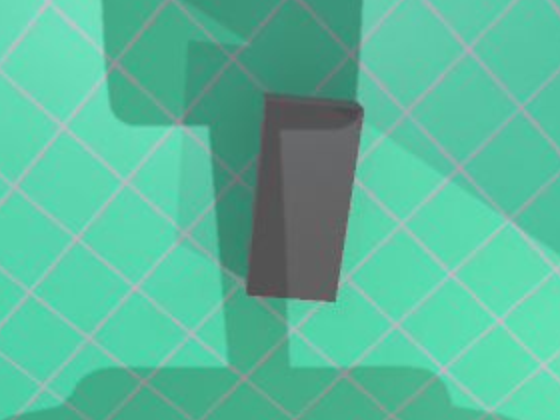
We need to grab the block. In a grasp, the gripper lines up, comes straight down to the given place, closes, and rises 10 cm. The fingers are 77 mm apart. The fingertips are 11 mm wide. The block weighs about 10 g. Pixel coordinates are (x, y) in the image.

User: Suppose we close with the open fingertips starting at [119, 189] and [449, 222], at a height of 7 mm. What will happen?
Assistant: It's held firmly, and lifts cleanly.
